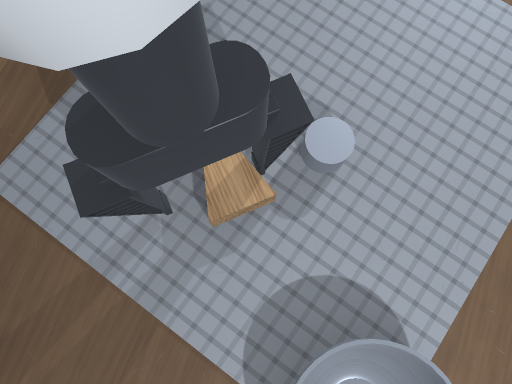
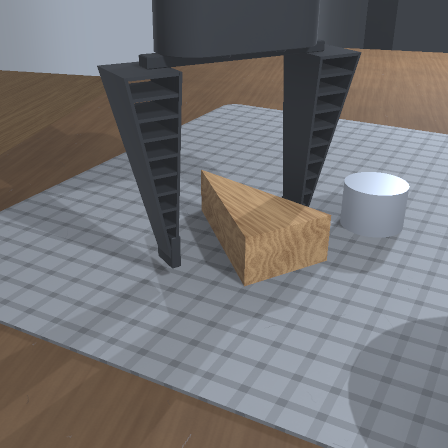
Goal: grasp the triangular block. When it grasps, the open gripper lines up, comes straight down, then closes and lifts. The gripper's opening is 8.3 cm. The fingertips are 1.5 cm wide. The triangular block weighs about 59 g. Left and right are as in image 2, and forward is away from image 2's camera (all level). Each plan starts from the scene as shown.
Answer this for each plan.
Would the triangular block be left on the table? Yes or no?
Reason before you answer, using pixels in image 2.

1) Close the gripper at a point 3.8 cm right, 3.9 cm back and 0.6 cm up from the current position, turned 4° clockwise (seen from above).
Open fingertips: (238, 283) and (363, 250)
Their height above the table: 1.5 cm
Way in: clear.
Between the pads: nothing. They close 1.0 cm to the side of it.
Answer: Yes

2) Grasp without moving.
Open fingertips: (174, 259) and (288, 228)
Their height above the table: 0.9 cm
Way in: clear.
The fingers overlap it by 2.2 cm from their tips.
Width at the pads: 4.6 cm
Once gripped, the pads press on it about 15° from head-on.
Weight: about 59 g
Center of mass: (255, 227), 0.1 cm horizontally from the middle of where it's gripped
The pads can hold that.
Answer: No

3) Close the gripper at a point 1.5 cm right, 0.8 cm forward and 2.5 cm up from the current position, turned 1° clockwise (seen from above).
Open fingertips: (199, 215) and (312, 188)
Their height above the table: 3.4 cm
Way in: clear.
Between the pads: nothing. They close 0.3 cm short of it.
Answer: Yes

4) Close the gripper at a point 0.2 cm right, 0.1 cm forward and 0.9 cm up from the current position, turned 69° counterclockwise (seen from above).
Open fingertips: (225, 202) and (253, 262)
Their height above the table: 1.8 cm
Way in: a finger hits the triangular block at (238, 183).
Answer: Yes

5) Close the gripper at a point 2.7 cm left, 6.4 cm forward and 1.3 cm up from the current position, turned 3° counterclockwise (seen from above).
Open fingertips: (142, 196) and (241, 172)
Their height above the table: 2.2 cm
Way in: clear.
The fingers overlap it by 0.9 cm from their tips.
Width at the pads: 0.4 cm
Once gripped, the pads press on it about 15° from head-on.
Weight: about 59 g
Center of mass: (255, 227), 6.5 cm horizontally from the middle of where it's gripped
The pads can hold that.
Answer: No
